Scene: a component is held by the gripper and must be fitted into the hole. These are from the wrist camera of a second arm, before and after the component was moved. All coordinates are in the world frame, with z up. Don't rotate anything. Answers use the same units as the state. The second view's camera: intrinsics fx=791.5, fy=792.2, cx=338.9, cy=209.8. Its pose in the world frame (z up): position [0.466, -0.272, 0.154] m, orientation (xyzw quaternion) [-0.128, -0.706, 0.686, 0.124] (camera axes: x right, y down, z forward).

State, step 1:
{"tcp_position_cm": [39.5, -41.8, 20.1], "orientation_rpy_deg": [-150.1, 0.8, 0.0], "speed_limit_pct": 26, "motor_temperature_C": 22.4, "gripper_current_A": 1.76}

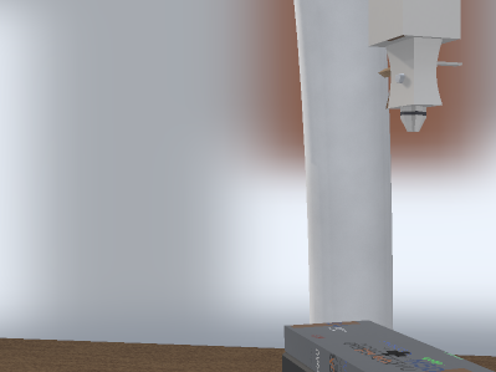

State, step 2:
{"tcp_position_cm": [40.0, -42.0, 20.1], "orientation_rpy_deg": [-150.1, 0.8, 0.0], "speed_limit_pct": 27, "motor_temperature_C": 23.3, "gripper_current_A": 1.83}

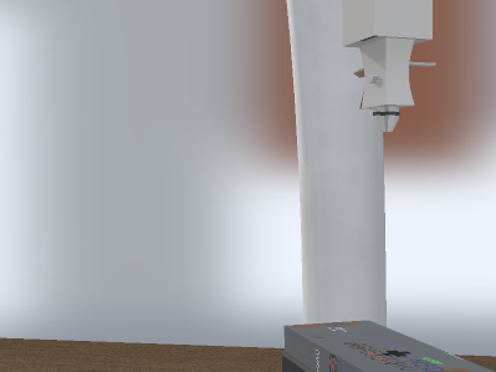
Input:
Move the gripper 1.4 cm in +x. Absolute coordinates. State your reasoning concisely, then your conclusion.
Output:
Now at [40.0, -42.0, 20.1]
Move by [1.4, 0.0, 0.0]
x: 40.0 + 1.4 = 41.4
y: -42.0 + 0.0 = -42.0
z: 20.1 + 0.0 = 20.1
Answer: [41.4, -42.0, 20.1]

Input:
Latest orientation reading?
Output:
[-150.1, 0.8, 0.0]

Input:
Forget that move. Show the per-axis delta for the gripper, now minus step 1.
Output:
[0.5, -0.2, 0.0]

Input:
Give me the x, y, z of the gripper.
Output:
[40.0, -42.0, 20.1]
